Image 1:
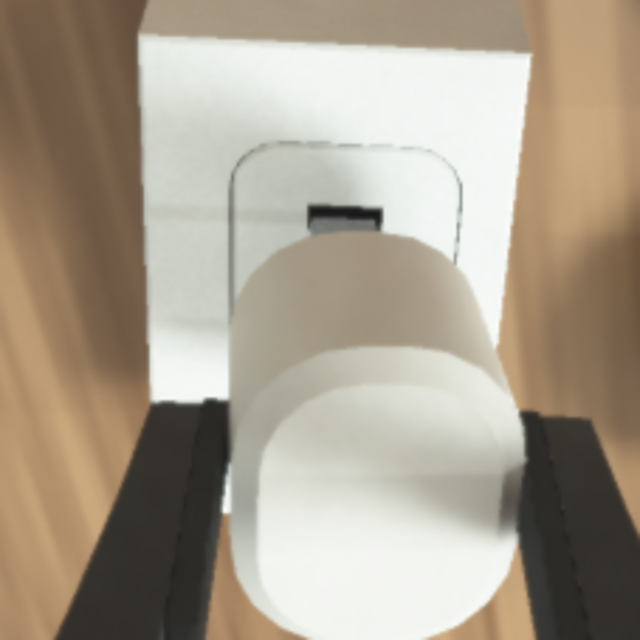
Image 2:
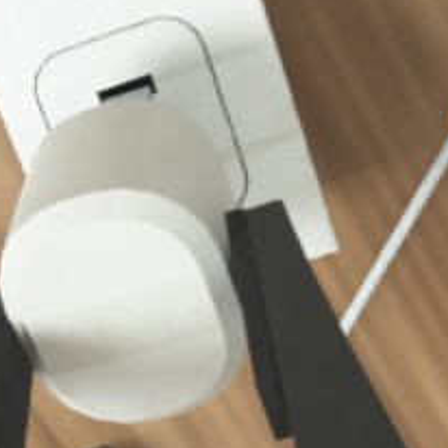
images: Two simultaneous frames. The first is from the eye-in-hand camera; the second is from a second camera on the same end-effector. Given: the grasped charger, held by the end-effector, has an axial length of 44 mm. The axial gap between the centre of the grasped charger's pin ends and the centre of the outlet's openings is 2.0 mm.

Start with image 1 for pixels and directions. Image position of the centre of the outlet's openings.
(342,273)

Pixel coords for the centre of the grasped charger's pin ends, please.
(339,283)

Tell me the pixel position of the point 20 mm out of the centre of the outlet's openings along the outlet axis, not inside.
(340,381)

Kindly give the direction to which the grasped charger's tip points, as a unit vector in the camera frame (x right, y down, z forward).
[-0.08, -0.49, 0.87]

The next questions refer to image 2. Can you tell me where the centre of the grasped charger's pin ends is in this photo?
(144,140)

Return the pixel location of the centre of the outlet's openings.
(142,136)

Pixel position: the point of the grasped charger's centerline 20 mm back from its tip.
(135,210)

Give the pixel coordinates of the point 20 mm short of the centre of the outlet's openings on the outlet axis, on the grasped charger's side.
(140,186)

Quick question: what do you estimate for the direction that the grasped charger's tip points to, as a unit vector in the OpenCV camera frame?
[0.06, -0.50, 0.86]

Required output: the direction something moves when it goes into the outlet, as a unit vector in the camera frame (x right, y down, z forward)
[0.03, -0.39, 0.92]

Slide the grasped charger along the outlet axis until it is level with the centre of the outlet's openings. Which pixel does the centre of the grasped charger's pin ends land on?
(144,135)

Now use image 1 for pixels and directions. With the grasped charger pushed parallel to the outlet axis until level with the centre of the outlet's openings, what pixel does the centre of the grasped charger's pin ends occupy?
(339,273)

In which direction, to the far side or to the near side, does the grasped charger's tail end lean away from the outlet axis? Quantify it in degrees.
6° to the near side

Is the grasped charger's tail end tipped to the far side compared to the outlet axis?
No

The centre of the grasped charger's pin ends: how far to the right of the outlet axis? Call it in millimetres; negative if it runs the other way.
-0.3
